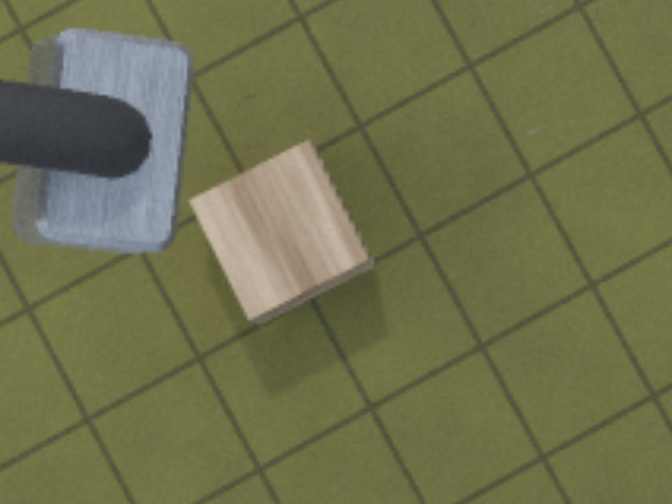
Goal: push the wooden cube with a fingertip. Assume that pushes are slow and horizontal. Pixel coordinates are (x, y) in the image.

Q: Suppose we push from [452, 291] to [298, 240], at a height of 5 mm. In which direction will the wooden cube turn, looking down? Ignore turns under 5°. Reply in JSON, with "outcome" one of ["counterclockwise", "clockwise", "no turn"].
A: {"outcome": "no turn"}
